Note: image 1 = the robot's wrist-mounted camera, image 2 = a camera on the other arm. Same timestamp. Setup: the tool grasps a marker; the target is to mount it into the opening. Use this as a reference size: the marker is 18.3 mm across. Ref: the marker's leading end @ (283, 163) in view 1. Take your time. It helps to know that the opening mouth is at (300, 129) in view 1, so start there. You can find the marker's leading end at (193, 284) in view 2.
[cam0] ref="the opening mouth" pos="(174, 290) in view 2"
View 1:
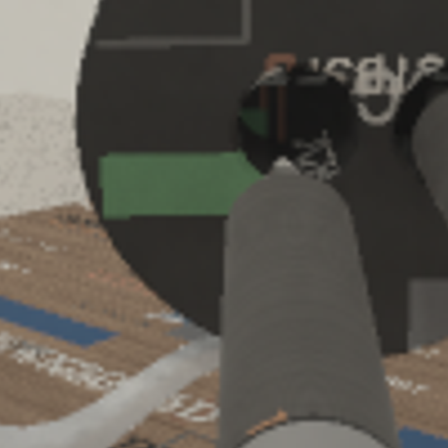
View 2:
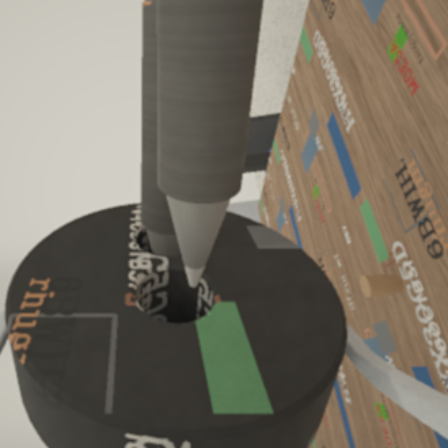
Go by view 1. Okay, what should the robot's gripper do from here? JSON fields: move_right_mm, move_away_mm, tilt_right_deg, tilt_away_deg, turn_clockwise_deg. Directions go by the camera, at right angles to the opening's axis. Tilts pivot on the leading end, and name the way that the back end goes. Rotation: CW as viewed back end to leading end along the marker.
{"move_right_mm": 4.1, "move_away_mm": -3.4, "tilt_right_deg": 2, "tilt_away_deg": 2, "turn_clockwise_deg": 0}
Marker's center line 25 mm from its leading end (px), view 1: (288, 219)
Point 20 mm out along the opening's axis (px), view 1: (312, 173)
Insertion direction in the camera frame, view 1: [-0.03, -0.30, 0.95]
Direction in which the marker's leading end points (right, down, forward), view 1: [0.02, -0.27, 0.96]
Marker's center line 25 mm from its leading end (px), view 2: (198, 201)
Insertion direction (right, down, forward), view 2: [0.00, 0.90, 0.43]
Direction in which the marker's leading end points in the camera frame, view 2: [0.03, 0.88, 0.47]
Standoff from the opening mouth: 4.7 mm
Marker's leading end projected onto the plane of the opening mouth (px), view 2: (192, 298)
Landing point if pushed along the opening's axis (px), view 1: (281, 153)
